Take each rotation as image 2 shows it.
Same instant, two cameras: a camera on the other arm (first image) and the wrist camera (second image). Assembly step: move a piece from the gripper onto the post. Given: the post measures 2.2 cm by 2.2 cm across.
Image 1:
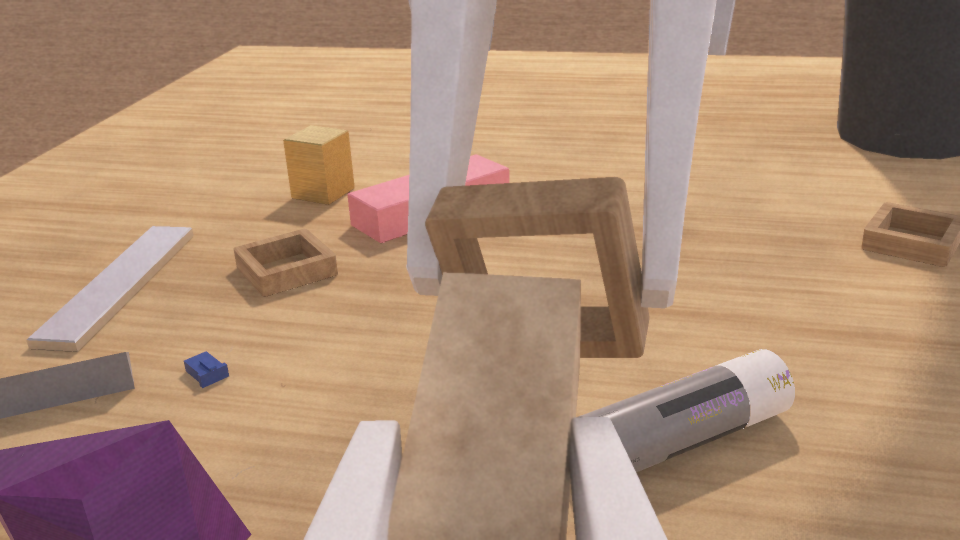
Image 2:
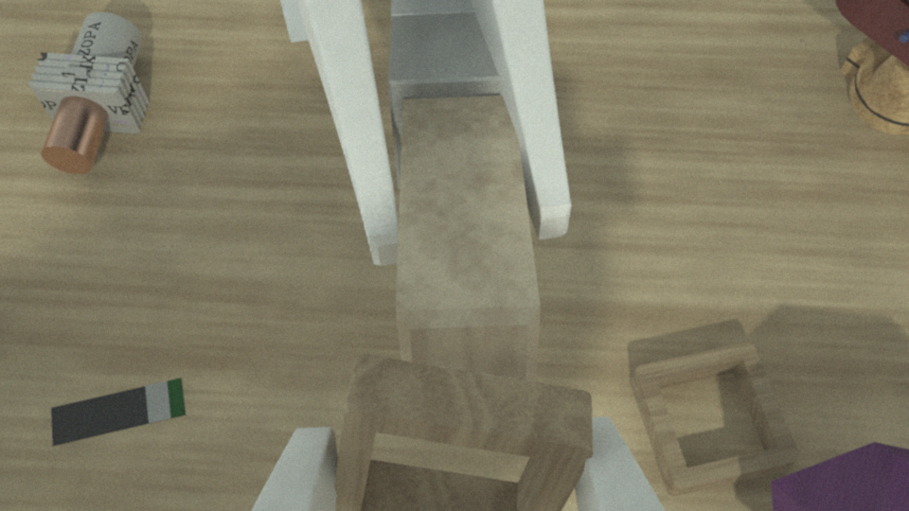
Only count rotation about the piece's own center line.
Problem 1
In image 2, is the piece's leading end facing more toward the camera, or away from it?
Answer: Away

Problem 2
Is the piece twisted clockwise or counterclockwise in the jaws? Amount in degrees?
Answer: Clockwise, 11°

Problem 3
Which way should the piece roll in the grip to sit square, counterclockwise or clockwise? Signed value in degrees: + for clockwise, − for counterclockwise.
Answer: -11
